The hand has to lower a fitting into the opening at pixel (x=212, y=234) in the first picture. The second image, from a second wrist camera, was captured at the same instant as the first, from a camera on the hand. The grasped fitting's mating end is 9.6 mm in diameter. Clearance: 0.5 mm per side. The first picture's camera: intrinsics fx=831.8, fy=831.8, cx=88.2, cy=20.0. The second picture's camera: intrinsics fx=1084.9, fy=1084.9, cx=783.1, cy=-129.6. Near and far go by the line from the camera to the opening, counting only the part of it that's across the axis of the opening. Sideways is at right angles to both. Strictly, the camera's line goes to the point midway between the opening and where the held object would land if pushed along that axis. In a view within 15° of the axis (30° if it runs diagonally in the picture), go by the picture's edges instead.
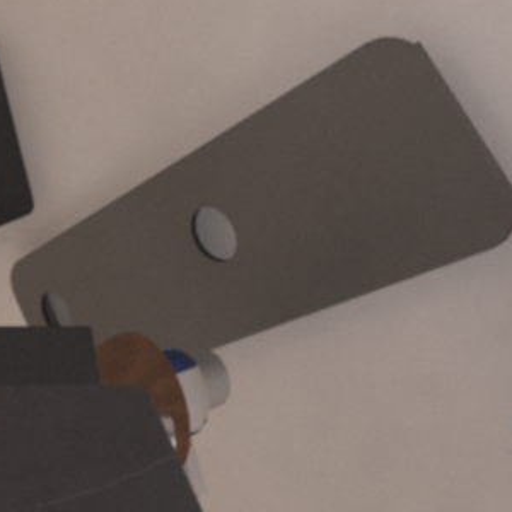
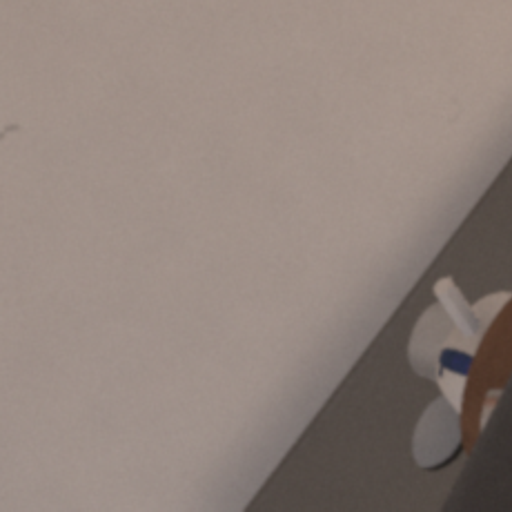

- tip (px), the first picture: [212, 376]
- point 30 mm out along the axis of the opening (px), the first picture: [100, 294]
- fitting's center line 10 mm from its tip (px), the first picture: [169, 393]
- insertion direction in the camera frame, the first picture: [0.71, -0.15, 0.68]
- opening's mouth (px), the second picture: [444, 430]
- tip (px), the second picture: [435, 336]
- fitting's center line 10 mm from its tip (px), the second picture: [493, 358]
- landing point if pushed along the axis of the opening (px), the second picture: [384, 315]
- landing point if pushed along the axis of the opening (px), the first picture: [249, 349]
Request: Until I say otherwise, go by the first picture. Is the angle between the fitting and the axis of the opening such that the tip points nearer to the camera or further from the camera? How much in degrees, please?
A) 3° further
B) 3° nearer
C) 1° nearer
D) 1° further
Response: B
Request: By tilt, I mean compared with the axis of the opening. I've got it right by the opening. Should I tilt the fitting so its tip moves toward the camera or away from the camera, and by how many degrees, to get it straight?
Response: Tip away from the camera, 3°
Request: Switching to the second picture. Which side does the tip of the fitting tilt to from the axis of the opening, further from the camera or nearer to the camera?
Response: nearer
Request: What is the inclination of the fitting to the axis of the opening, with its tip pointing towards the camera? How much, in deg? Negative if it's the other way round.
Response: 11
